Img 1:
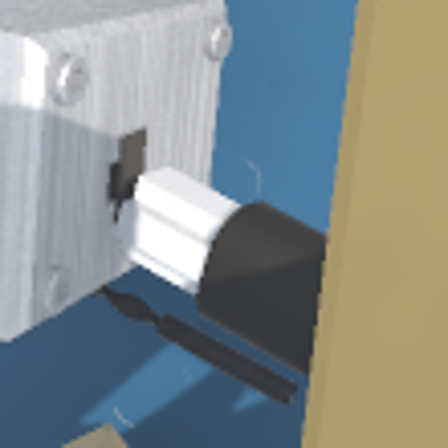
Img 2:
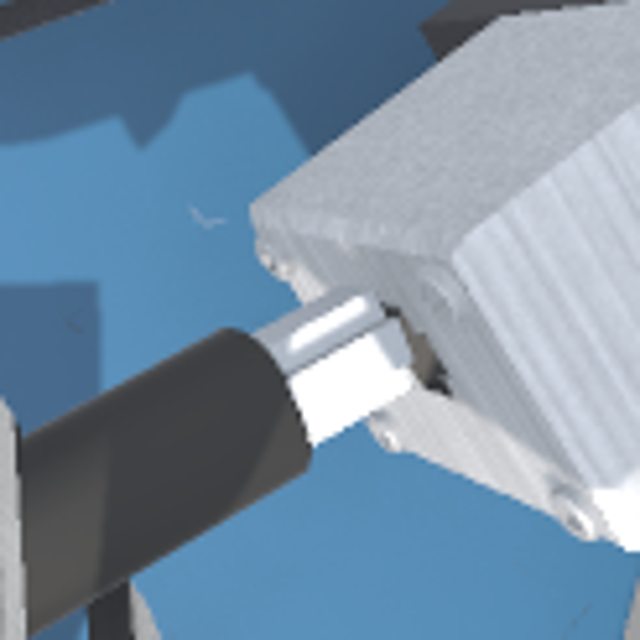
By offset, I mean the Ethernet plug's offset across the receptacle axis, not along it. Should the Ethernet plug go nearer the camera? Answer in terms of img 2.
No
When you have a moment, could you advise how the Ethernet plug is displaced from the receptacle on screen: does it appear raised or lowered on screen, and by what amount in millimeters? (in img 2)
Raised, 3.5 mm
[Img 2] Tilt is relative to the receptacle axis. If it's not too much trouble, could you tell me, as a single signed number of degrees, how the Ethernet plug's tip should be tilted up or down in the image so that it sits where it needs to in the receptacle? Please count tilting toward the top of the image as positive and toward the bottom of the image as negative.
+7°
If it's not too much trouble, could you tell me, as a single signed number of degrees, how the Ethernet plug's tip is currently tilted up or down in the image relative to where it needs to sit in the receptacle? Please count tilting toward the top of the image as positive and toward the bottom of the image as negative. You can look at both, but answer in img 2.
-7°
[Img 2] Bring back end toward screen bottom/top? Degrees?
Toward screen bottom, 7°
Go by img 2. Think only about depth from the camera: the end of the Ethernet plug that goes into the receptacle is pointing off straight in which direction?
Away from the camera
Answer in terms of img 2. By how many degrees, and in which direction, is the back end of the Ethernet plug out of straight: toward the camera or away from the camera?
12°, toward the camera
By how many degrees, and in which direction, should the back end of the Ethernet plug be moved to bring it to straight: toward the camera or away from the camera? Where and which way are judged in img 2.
12°, away from the camera
